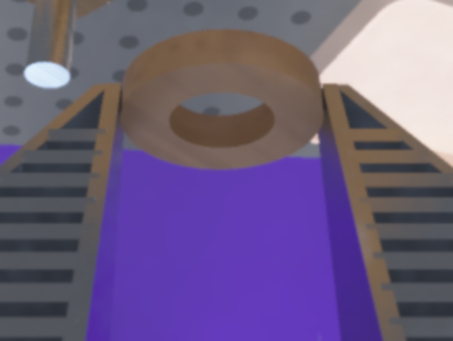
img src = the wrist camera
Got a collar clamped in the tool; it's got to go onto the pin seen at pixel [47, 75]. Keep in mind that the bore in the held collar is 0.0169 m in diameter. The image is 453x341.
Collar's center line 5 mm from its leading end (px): (221,114)
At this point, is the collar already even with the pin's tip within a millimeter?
No
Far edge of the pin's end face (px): (48,87)
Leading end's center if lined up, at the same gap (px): (43,104)
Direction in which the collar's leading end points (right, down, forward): [0.00, -0.83, 0.56]
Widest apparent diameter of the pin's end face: 45 px
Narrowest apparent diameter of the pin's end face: 25 px
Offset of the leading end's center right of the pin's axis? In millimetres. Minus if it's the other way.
29.1
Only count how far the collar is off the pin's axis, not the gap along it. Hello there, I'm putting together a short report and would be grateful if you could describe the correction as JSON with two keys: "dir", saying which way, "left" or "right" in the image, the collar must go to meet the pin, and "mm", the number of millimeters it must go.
{"dir": "left", "mm": 29.1}
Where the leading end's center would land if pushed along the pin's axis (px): (220,58)
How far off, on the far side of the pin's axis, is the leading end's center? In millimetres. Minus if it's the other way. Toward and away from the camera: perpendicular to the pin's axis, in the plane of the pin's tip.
-7.7
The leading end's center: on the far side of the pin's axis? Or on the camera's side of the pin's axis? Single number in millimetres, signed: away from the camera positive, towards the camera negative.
-7.7
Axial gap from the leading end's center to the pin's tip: 6.0 mm
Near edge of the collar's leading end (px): (234,28)
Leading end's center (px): (221,88)
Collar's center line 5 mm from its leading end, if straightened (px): (221,114)
